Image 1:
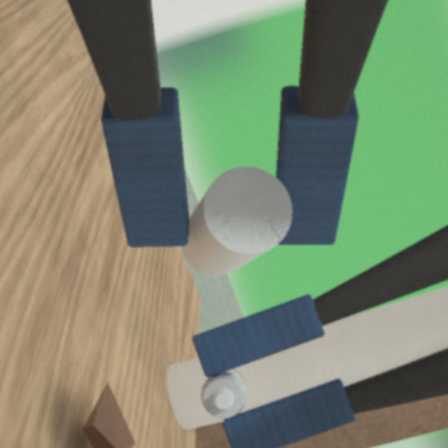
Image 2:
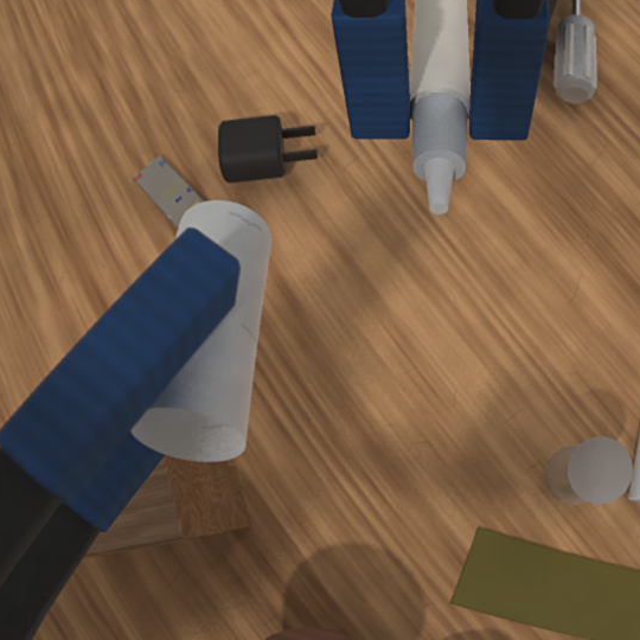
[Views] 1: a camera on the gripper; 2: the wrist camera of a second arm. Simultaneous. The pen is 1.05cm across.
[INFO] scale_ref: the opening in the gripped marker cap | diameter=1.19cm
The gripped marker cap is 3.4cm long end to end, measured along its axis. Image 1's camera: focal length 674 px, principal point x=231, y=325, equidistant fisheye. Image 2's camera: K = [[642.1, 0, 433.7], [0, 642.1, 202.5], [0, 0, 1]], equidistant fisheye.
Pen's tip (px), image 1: x=222, y=401
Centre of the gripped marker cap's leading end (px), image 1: x=214, y=242
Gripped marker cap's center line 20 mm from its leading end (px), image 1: x=232, y=225
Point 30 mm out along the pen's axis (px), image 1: x=220, y=411
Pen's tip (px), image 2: x=438, y=208
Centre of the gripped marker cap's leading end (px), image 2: x=225, y=233
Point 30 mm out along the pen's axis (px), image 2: x=437, y=374
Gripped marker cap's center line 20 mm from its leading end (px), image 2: x=203, y=342
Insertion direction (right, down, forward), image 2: [0.01, -0.80, 0.61]
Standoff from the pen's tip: 13 mm
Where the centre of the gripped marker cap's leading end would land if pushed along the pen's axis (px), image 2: x=241, y=169
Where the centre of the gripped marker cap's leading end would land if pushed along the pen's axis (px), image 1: x=216, y=251

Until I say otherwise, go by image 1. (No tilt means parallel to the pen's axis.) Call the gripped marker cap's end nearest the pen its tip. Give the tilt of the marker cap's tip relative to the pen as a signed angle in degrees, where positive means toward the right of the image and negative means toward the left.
-10.7°

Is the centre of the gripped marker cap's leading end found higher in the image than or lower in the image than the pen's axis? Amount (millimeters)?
Higher, 34 mm

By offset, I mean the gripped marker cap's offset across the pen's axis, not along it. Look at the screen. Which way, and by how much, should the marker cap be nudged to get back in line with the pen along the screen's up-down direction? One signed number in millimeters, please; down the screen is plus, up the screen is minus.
+34 mm

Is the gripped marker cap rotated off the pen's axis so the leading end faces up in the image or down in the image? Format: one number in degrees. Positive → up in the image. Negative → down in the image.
+0.9

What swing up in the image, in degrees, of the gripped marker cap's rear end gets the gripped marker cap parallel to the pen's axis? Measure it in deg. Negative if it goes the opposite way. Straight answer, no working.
+0.9

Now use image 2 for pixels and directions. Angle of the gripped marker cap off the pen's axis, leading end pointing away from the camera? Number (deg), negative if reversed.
+10.4
